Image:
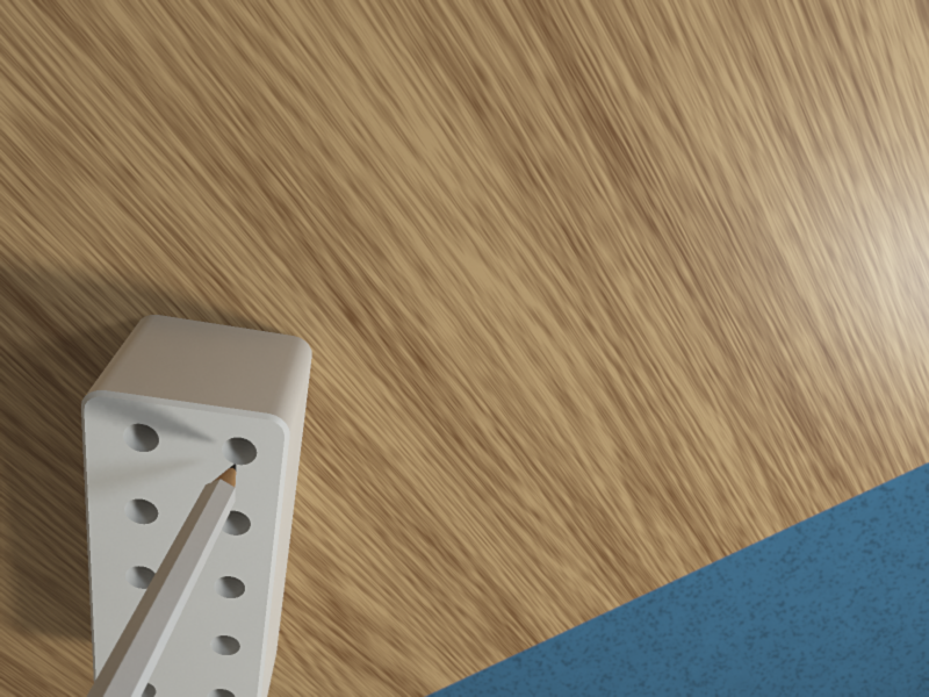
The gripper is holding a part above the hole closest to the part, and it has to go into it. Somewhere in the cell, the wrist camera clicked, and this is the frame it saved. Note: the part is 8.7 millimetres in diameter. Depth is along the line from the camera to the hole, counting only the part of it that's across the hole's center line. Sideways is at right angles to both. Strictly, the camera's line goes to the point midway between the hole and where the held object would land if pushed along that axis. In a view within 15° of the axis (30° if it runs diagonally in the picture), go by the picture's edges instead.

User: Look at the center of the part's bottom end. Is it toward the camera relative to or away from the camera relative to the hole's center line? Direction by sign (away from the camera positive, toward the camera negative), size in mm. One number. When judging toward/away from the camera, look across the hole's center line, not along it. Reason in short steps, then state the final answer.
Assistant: Leading end at (234, 465), hole at (239, 451)
Gap along the axis ≈ 7.1 mm
Pushed straight in, it lands at (240, 449)
Its miss has a component of 1.8 px toward the camera
Scale that way ≈ 2.83 px/mm
Offset = 1.8 / 2.83 = 0.6 mm
Final answer: -0.6
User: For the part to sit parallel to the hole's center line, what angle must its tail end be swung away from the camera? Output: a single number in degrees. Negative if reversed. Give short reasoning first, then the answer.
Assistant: Leading end at (234, 465)
50 mm back along its center line: (169, 590)
If it were straight, that would be at (183, 607)
The difference has a component of 11.9 px toward the camera
At about 3.28 px/mm, that's 11.9 / 3.28 = 3.6 mm
Its tail end leans asin(3.6 / 50) = 4° that way, so its leading end points away from the camera
Final answer: 4
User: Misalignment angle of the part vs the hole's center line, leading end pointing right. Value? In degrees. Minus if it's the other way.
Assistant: 5
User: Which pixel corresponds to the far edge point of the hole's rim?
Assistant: (234, 464)
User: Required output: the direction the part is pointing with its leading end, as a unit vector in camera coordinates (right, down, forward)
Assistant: [0.01, -0.40, 0.92]
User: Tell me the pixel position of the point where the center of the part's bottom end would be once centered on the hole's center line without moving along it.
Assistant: (233, 466)
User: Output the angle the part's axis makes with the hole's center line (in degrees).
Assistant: 6 deg
